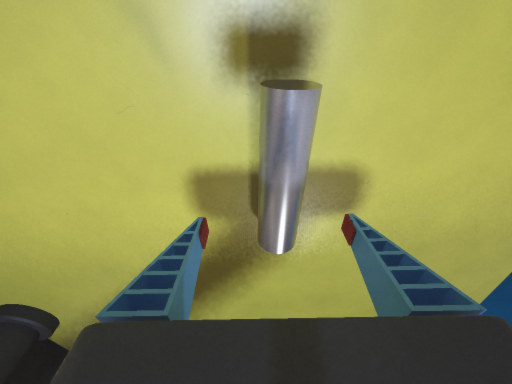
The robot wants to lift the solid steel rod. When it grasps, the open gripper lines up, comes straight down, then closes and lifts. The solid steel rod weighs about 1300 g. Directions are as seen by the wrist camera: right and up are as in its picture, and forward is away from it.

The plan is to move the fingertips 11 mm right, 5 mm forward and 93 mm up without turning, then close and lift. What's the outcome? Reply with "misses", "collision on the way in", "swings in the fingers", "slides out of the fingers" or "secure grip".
swings in the fingers
